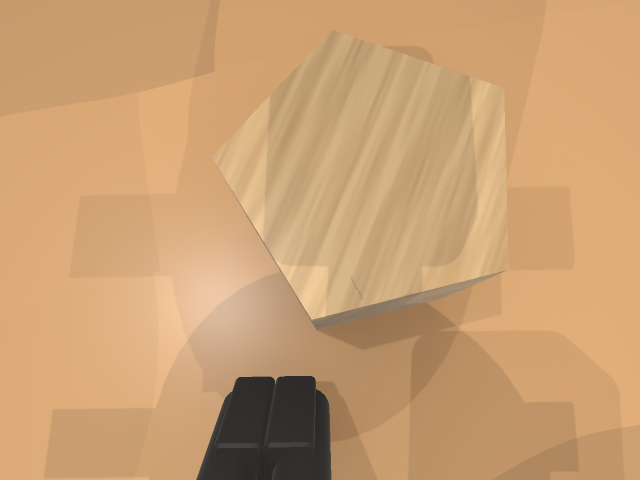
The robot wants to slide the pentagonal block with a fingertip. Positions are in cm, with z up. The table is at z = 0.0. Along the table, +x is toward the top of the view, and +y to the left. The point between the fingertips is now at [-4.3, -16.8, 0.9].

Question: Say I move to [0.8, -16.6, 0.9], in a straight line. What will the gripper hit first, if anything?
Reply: The pentagonal block
